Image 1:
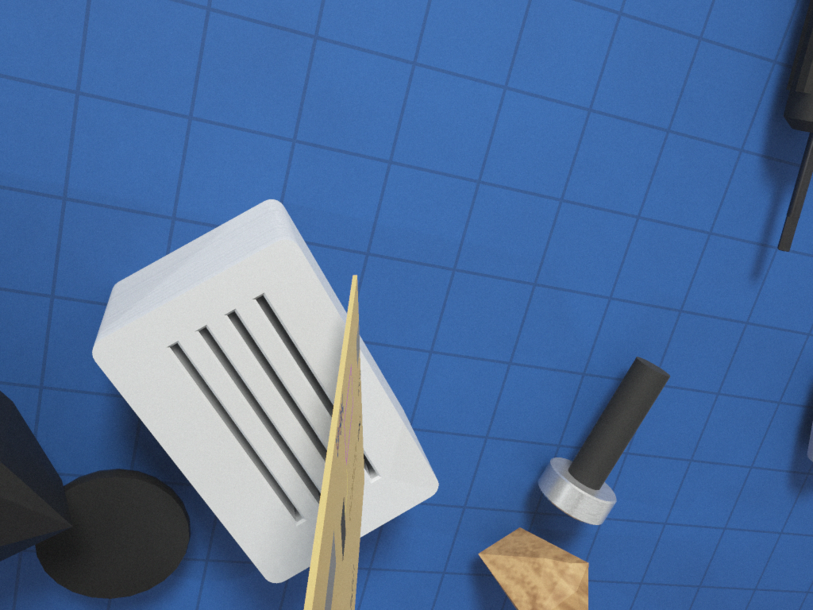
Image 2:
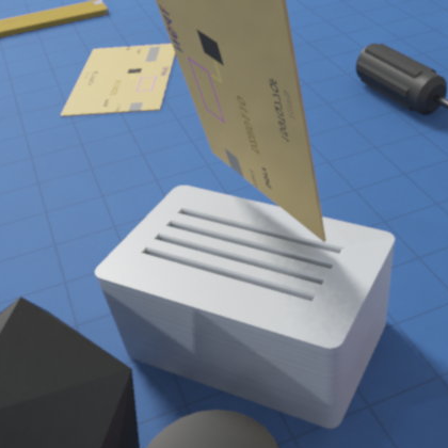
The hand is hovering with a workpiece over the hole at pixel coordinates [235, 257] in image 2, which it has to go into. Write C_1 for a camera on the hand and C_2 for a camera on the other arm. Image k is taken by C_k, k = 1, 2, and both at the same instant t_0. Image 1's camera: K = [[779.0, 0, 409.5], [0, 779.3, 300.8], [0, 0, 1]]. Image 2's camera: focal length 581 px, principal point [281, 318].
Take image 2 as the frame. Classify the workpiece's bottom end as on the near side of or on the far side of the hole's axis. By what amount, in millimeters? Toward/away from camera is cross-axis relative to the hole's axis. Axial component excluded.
20 mm to the far side
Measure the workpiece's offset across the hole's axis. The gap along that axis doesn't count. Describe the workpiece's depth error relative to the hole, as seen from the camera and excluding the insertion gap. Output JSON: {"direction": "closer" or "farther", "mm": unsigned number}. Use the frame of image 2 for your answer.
{"direction": "farther", "mm": 20}
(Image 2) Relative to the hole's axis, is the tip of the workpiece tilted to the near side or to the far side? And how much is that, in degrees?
13° to the far side
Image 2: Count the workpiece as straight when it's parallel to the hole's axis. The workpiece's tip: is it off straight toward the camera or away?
Away, by 13°.
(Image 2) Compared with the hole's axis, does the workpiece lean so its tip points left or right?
Right
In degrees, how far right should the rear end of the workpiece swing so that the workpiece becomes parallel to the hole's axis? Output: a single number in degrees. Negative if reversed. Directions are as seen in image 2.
8
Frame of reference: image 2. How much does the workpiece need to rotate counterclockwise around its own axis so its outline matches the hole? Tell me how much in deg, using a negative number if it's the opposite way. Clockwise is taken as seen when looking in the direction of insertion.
26
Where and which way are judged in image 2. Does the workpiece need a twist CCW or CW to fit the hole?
It needs a 26° twist CCW.
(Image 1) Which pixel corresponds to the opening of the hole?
[267, 424]
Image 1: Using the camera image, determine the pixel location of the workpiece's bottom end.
[359, 384]
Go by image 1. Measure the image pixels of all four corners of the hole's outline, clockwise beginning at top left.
[199, 334], [207, 329], [327, 504], [320, 508]
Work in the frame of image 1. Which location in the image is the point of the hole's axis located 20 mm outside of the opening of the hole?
[274, 472]
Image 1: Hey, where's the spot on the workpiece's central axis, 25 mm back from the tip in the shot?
[351, 458]
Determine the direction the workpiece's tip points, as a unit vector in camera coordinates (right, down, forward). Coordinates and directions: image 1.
[0.00, -0.47, 0.88]
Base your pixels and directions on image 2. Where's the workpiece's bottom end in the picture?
[265, 193]
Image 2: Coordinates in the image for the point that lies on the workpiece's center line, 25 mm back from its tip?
[248, 133]
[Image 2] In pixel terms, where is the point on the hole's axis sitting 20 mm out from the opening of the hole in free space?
[227, 201]
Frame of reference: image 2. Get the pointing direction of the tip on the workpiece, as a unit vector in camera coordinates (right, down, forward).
[0.17, 0.47, 0.87]
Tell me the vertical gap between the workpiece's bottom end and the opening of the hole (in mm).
7
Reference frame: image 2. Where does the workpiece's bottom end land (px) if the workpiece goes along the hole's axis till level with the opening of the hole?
[267, 212]
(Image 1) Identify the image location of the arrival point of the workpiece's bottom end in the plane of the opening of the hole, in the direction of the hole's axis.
[353, 371]
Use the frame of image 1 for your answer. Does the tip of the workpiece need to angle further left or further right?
Further left
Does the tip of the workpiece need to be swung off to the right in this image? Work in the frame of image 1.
No.
